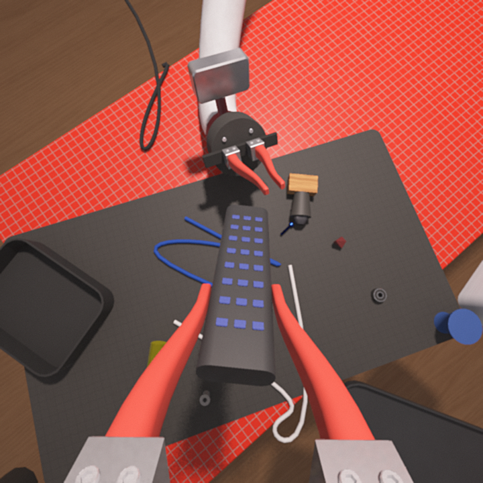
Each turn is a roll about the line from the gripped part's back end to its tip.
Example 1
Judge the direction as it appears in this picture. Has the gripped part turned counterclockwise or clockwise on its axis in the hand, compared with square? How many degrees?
clockwise, 5°
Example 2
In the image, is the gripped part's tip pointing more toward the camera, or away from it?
away
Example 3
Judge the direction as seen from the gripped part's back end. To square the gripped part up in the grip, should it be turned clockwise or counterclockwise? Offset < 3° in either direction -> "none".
counterclockwise
